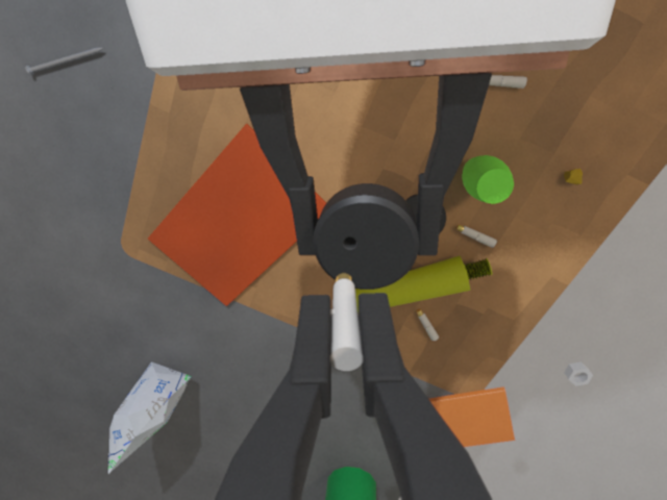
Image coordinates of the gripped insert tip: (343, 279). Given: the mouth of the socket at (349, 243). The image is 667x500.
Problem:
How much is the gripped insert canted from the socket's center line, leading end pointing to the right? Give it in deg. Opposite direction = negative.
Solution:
-6

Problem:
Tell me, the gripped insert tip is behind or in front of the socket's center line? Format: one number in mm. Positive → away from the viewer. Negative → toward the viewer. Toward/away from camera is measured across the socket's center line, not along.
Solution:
-1

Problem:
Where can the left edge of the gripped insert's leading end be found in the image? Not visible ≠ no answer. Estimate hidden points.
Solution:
(336, 278)

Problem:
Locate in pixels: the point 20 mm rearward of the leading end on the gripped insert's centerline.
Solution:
(345, 318)

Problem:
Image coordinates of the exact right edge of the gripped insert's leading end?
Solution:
(351, 280)

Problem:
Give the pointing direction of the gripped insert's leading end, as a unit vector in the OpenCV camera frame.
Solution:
[0.00, -0.47, 0.88]

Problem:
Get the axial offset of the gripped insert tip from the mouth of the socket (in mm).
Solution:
27 mm

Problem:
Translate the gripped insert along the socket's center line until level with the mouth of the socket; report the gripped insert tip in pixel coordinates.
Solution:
(350, 241)

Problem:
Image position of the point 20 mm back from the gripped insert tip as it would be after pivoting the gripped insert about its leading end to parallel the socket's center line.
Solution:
(337, 317)

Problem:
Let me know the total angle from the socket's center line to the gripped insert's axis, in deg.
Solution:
6 deg
